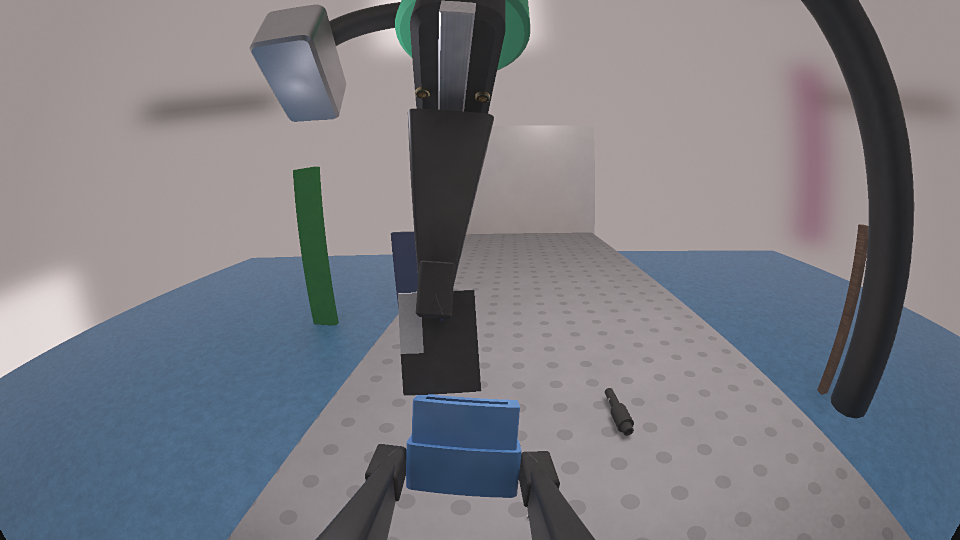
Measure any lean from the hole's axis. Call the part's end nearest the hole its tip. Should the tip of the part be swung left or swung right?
It should be swung left.
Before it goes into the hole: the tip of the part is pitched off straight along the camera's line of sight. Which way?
Toward the lens
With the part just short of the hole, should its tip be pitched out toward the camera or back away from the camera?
Back away from the camera
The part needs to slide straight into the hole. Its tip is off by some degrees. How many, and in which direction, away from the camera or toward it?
4 degrees, toward the camera.
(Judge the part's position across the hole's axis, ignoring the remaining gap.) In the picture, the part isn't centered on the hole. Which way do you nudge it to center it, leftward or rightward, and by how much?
Rightward, 7.6 mm
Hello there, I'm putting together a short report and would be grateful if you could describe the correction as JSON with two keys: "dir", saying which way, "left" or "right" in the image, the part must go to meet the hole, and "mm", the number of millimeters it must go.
{"dir": "right", "mm": 7.6}
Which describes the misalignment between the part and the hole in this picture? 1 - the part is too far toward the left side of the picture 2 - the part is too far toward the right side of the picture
1
